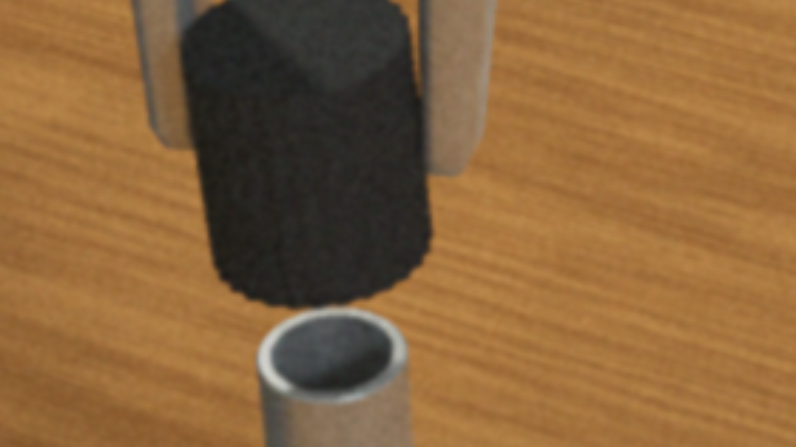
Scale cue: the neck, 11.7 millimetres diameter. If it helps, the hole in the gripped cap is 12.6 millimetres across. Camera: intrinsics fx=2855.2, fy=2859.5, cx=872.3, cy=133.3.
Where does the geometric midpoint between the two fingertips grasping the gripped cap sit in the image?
(317, 151)
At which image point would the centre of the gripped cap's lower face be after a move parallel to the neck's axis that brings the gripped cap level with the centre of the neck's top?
(331, 353)
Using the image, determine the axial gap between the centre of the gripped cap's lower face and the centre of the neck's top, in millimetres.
10.6
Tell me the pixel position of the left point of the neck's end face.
(255, 359)
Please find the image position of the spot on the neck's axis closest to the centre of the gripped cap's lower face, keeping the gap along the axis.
(323, 244)
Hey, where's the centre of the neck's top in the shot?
(332, 352)
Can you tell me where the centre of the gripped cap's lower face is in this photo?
(323, 245)
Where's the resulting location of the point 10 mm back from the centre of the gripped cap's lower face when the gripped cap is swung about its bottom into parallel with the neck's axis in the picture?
(314, 136)
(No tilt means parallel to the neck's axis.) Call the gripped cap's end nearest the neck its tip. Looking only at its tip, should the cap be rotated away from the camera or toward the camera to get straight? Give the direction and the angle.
Away from the camera, 2°
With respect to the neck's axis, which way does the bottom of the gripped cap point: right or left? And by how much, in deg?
3° right
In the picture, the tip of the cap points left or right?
right
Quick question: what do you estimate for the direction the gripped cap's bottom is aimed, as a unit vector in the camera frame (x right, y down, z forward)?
[0.01, 0.84, 0.55]
